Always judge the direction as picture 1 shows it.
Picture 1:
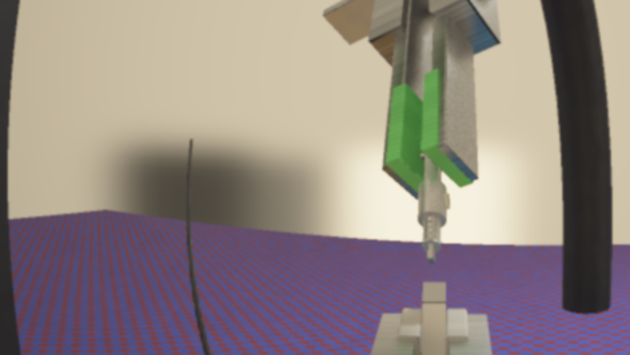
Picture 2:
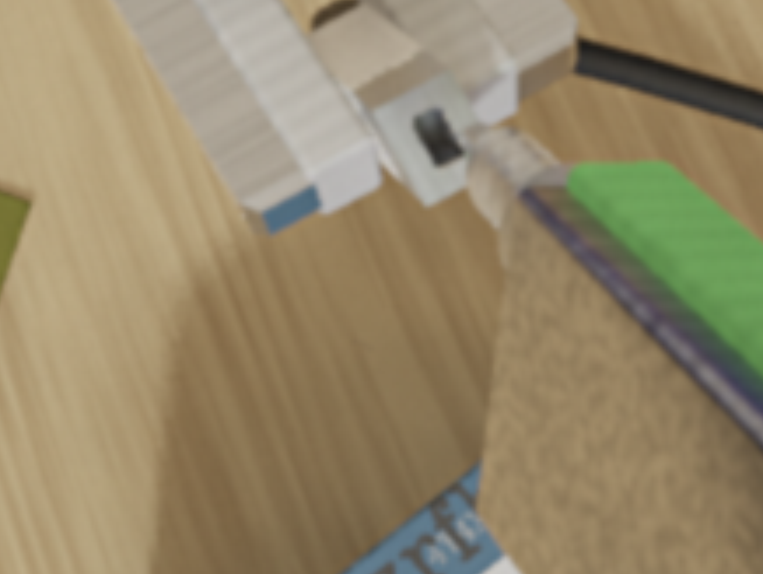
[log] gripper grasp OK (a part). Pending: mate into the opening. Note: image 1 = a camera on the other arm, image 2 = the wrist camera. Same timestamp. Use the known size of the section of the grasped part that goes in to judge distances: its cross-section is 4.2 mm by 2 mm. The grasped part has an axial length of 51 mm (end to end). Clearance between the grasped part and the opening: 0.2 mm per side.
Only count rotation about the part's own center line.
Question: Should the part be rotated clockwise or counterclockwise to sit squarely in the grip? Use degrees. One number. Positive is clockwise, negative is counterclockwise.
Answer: -24
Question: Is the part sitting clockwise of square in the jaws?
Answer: yes
